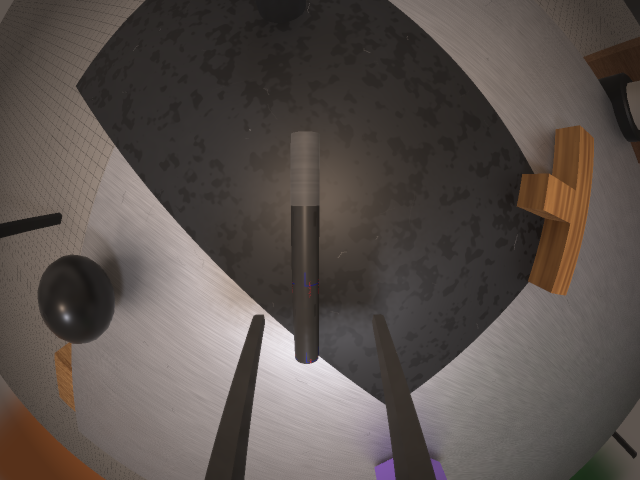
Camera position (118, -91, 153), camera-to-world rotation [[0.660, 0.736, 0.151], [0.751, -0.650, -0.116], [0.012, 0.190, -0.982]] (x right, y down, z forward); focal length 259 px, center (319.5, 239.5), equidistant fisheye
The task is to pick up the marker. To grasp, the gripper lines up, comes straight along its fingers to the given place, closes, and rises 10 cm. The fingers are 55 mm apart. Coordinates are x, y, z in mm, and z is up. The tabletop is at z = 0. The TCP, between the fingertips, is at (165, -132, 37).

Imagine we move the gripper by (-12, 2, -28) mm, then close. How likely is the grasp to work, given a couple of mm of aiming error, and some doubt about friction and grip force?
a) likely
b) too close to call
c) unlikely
a
